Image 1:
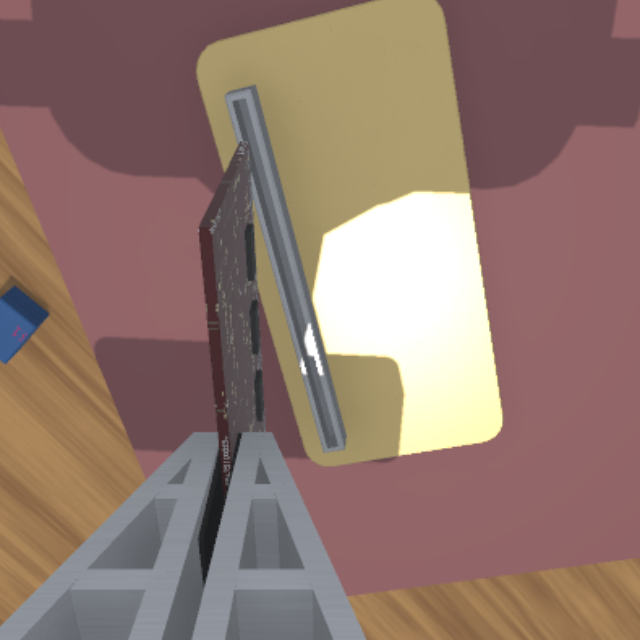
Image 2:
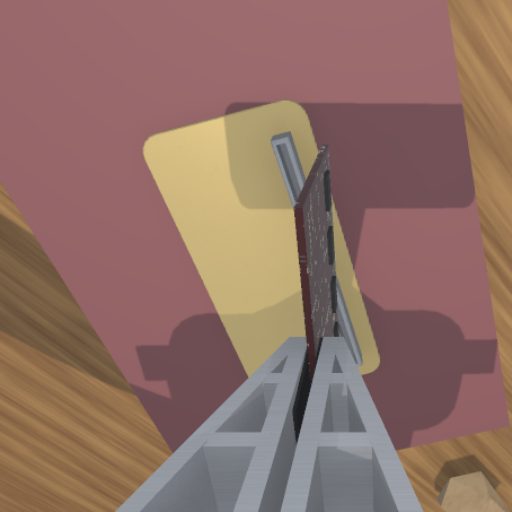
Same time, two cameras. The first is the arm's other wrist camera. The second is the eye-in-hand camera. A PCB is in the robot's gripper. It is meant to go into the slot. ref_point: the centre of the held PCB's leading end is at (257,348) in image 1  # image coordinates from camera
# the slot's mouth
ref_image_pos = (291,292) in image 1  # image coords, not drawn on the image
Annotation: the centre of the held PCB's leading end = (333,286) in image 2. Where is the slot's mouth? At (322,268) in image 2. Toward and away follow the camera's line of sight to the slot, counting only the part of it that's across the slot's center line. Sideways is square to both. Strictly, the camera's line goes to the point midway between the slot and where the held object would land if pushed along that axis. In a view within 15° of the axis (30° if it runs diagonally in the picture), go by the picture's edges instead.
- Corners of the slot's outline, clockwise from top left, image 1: (233,104), (246,101), (337,444), (326,446)
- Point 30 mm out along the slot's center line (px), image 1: (272,348)
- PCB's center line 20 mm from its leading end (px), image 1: (247,397)
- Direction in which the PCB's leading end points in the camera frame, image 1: [0.00, -0.53, 0.85]
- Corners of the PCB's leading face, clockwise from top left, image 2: (322,151), (328,151), (342,390), (337,390)
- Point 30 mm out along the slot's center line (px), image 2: (318,315)
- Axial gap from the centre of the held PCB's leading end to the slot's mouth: 20.6 mm
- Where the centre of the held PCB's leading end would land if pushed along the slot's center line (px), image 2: (335,255)
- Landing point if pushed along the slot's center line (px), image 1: (271,310)

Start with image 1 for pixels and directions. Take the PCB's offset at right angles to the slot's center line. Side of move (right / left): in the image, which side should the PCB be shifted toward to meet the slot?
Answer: Right

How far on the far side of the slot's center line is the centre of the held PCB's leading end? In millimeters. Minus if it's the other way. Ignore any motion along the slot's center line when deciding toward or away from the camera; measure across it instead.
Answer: 5.6

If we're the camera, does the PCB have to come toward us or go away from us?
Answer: toward us

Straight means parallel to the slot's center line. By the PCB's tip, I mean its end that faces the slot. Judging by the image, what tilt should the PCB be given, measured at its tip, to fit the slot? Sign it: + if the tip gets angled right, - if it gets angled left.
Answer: 4°

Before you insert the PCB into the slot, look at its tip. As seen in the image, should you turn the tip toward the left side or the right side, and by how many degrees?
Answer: The right side, 4 degrees

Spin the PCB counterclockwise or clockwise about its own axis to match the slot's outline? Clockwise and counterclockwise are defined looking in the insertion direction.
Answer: Counterclockwise

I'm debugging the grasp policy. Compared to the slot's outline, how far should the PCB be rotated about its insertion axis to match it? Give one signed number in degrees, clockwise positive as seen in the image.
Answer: -13°

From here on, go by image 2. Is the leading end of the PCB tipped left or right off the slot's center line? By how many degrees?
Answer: 4° right

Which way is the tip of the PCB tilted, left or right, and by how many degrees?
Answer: Right, 4 degrees

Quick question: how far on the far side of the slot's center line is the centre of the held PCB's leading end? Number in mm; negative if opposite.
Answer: -4.8

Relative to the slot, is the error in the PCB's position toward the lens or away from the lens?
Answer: Toward the lens

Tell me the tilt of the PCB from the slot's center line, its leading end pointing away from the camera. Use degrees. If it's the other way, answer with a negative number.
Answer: 1
